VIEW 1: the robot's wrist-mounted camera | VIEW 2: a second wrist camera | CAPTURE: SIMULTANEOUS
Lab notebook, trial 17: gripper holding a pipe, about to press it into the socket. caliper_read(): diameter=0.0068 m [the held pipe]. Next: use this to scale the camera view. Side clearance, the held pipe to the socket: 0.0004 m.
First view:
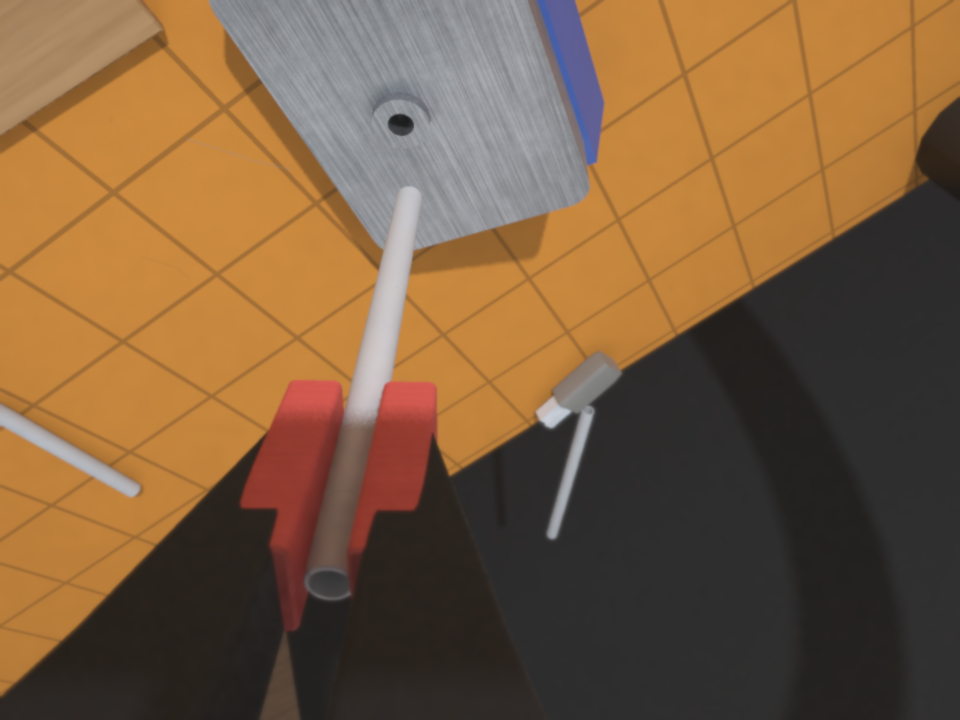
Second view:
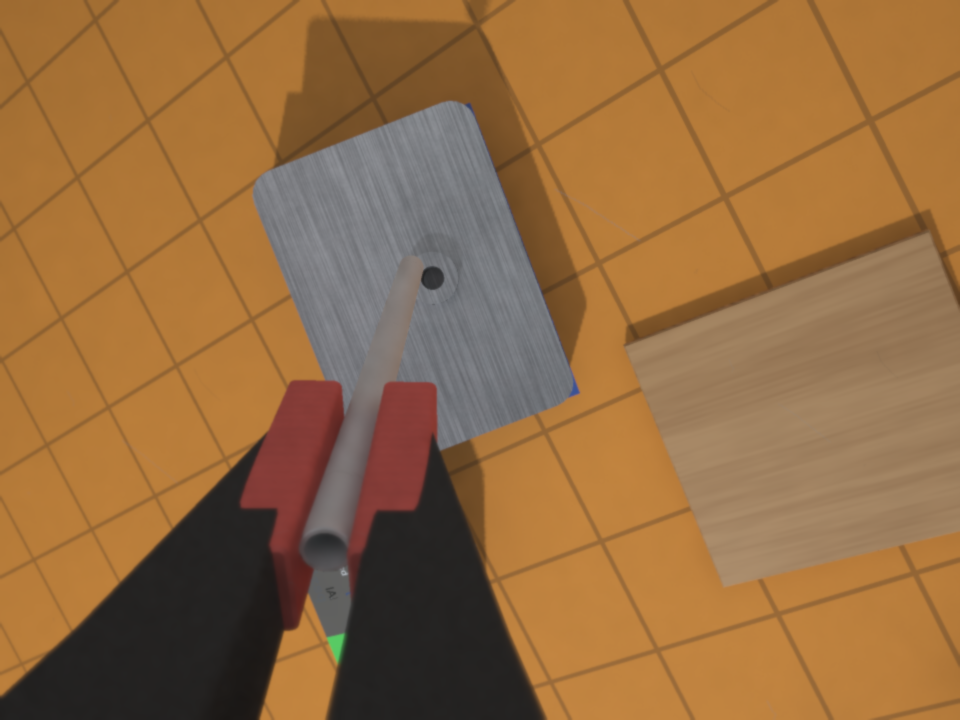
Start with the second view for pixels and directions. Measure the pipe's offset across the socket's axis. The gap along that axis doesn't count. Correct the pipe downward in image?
Yes
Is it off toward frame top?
Yes
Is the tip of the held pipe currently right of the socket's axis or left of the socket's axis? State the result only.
Left
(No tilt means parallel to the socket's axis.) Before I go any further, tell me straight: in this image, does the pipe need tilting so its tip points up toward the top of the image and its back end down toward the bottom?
No
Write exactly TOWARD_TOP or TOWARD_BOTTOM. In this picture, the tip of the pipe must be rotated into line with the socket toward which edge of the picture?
TOWARD_BOTTOM
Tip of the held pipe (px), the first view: (409, 198)
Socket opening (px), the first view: (400, 124)
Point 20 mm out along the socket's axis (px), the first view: (396, 170)
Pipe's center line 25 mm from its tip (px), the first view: (401, 239)
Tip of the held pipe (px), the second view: (411, 267)
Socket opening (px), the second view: (432, 278)
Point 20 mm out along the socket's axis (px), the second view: (427, 275)
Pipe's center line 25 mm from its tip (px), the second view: (403, 295)
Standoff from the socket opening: 29.1 mm
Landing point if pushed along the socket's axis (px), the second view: (420, 272)
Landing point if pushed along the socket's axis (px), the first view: (414, 130)
